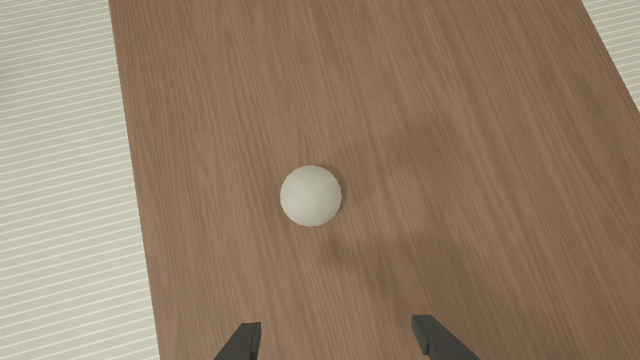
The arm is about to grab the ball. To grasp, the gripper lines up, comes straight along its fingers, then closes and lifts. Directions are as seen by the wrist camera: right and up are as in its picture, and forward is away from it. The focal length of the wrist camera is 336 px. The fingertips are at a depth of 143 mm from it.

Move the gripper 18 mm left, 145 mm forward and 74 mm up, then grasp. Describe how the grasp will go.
It slips out as the fingers close.
